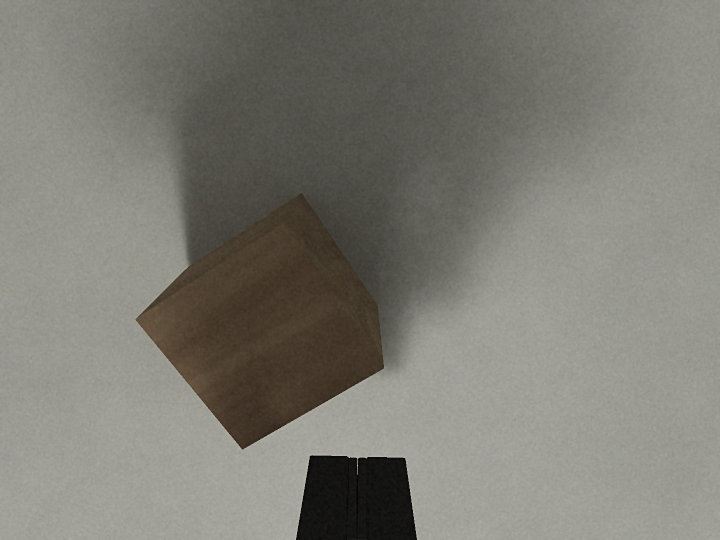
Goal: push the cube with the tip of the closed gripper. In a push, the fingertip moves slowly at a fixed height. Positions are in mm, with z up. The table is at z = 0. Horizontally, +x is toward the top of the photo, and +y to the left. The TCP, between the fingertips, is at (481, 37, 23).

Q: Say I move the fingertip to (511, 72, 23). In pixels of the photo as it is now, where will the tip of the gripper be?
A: (206, 359)

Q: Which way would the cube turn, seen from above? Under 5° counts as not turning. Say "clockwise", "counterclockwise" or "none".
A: clockwise
